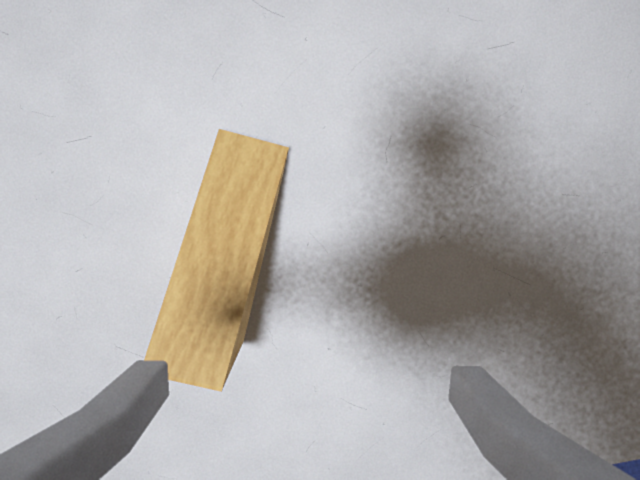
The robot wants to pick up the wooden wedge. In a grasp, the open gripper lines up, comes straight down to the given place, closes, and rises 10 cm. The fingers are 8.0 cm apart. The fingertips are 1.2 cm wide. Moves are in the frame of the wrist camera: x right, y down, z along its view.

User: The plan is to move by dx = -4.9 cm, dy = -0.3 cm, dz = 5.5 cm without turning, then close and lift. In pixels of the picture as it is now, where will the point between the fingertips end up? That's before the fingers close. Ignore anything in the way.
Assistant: [203, 323]

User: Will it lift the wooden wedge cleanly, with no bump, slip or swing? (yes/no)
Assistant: yes

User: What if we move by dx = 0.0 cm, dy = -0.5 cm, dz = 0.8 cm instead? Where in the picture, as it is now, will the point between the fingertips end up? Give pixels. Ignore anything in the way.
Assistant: [311, 353]

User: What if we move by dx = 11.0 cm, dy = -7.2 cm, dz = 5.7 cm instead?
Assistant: [555, 169]
